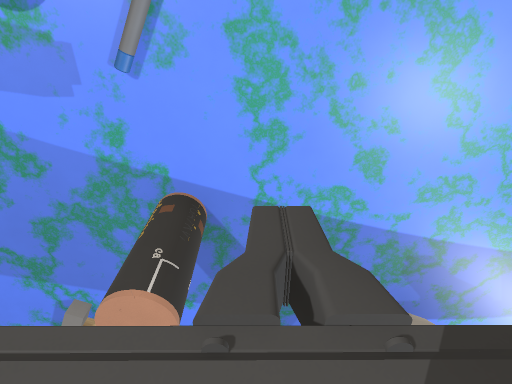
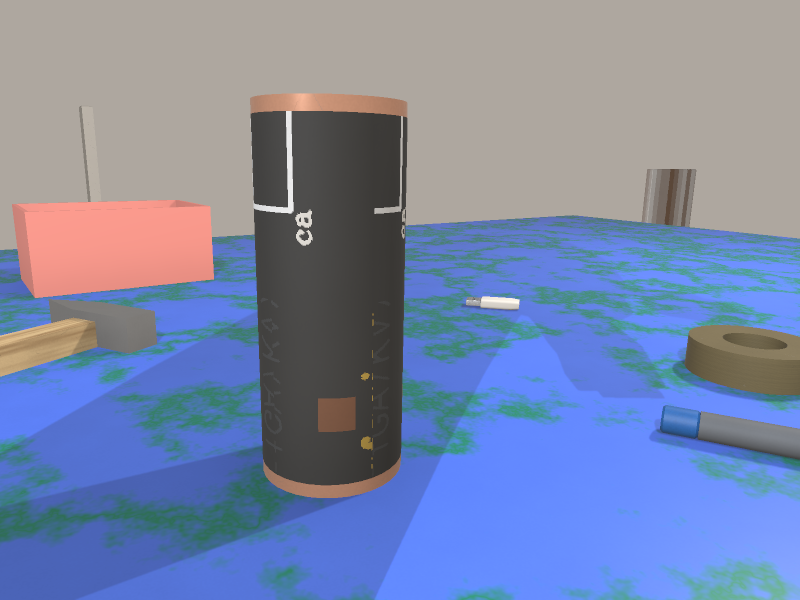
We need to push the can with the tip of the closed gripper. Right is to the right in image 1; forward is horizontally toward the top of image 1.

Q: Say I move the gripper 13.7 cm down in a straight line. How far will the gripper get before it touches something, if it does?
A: All the way
